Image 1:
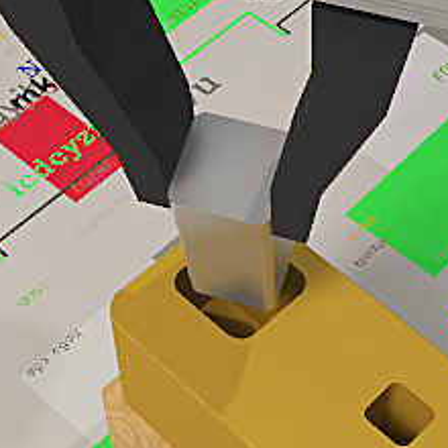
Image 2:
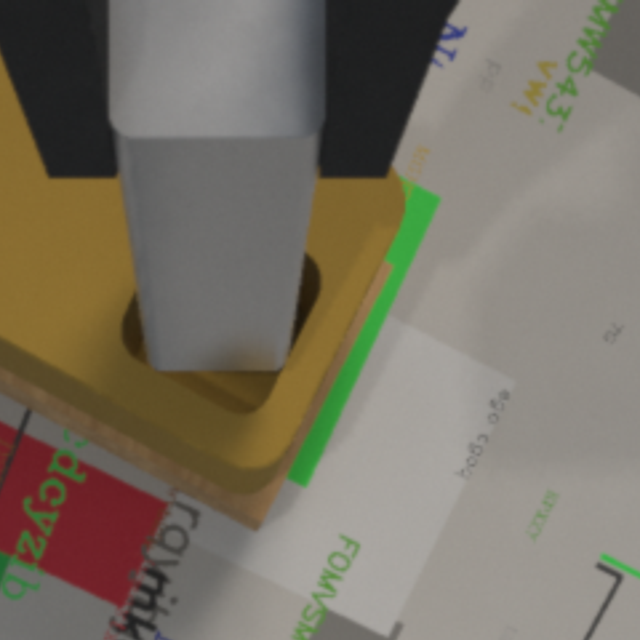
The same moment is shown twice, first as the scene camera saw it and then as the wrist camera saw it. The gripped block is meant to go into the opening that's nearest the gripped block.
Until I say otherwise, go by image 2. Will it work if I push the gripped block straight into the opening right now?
Not yet. Swing the gripped block's upper end 13 degrees toward the bottom of the picture, pivoting on its lower end. Turn it 28 degrees clockwise, as seen from its upper end. Then slide it straight in.
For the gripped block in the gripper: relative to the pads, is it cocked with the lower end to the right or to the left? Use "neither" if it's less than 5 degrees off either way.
neither
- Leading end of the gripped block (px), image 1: (244, 261)
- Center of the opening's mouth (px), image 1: (240, 281)
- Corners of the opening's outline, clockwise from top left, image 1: (166, 281), (239, 222), (314, 282), (241, 346)
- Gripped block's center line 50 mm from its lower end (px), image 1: (234, 186)
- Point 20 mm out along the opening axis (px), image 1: (241, 243)
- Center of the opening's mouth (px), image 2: (220, 307)
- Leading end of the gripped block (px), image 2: (217, 300)
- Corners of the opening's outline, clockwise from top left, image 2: (184, 181), (333, 268), (254, 426), (110, 345)
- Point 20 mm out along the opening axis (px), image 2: (220, 274)
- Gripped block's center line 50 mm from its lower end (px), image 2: (217, 96)
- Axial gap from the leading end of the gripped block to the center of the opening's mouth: 9.3 mm
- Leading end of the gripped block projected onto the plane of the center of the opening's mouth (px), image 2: (217, 314)
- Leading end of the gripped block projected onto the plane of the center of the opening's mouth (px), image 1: (243, 279)
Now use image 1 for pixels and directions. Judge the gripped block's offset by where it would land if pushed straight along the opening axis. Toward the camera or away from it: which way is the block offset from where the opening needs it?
Away
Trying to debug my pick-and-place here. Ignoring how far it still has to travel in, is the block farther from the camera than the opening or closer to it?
Farther
